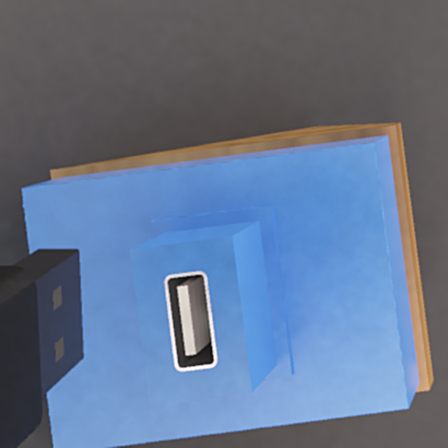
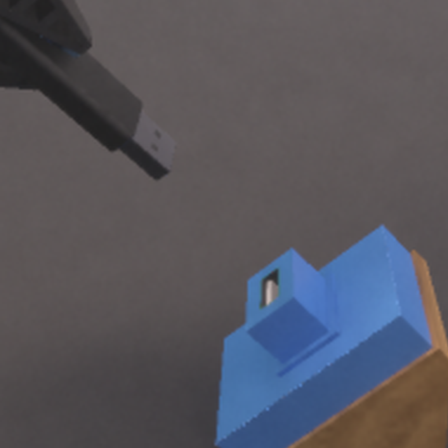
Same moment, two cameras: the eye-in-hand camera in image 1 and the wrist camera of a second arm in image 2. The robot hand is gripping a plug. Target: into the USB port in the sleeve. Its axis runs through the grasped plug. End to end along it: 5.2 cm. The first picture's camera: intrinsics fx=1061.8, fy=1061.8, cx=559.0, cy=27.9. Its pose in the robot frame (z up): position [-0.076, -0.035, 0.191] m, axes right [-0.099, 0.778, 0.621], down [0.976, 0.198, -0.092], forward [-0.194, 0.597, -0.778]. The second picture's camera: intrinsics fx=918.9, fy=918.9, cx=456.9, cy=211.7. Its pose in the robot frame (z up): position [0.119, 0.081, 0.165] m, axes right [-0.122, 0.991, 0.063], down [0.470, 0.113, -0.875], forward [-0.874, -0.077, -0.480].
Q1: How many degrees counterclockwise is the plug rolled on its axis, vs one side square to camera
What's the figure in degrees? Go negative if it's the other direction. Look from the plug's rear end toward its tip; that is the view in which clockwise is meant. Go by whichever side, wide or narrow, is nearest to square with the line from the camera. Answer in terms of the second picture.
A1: -30
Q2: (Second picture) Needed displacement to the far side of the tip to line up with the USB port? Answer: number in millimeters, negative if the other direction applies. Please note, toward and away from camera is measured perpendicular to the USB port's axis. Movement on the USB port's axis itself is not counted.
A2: -10.2
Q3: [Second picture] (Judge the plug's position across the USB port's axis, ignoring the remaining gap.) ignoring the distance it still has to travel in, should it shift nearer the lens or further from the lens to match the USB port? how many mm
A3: nearer the lens, 10.2 mm
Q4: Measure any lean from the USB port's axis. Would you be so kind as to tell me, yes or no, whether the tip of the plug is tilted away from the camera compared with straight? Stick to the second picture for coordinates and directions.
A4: Yes
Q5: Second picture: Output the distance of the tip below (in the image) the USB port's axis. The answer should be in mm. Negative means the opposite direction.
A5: -5.0
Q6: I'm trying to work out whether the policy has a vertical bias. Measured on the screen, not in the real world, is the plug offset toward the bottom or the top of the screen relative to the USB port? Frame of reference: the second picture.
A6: Top
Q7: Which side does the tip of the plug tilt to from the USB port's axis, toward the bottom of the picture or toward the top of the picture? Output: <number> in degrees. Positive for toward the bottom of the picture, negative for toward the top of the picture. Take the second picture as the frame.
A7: -2
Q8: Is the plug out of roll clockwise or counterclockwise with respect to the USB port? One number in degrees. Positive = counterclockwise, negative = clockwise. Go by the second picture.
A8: -7
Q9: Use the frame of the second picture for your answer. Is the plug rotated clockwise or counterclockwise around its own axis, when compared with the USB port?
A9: Clockwise
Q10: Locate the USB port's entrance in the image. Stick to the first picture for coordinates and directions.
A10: (190, 321)
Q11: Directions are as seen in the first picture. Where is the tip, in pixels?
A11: (61, 303)
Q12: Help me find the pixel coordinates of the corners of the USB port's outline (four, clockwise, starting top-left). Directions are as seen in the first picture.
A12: (166, 278), (203, 273), (215, 364), (178, 369)
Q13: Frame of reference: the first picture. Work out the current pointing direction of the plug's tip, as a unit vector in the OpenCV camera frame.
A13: [-0.02, -0.09, 1.00]
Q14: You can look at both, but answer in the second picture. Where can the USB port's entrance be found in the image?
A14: (269, 288)
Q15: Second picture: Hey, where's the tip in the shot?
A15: (166, 161)
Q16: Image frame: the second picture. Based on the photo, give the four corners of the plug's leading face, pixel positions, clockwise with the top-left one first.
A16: (162, 152), (177, 142), (171, 172), (156, 182)
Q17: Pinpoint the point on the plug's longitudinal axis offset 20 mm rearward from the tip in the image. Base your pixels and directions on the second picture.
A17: (100, 103)
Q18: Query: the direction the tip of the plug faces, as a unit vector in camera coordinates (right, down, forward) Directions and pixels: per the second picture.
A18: [0.54, 0.61, 0.58]
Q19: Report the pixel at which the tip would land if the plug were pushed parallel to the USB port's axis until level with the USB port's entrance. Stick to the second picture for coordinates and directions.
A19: (271, 261)
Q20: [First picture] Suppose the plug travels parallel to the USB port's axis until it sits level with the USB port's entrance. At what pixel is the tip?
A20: (184, 239)
